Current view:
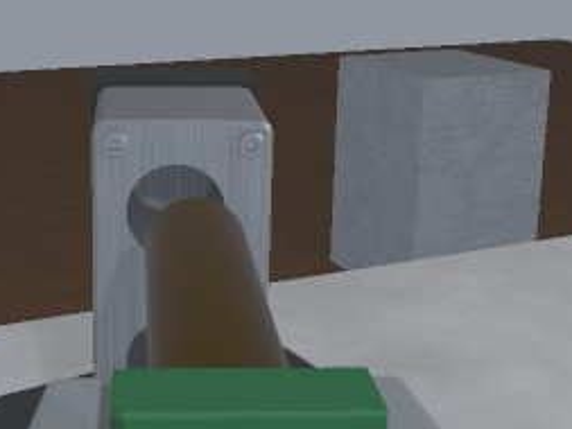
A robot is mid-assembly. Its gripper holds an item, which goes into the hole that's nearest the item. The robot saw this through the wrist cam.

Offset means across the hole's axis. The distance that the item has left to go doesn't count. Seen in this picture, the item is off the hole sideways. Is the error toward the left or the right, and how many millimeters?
Toward the right, 3.2 mm
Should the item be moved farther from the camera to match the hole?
Yes
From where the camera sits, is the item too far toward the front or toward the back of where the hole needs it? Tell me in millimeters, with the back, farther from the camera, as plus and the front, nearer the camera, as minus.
-6.1 mm
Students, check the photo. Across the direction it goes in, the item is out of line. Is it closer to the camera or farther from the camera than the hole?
Closer
